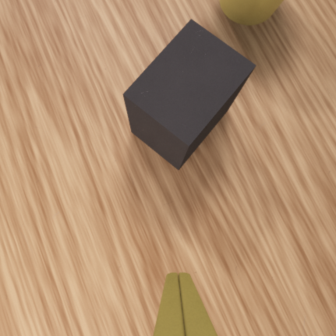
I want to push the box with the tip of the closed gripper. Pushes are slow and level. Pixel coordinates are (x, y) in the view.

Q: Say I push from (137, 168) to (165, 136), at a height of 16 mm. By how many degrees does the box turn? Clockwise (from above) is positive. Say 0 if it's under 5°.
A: 0
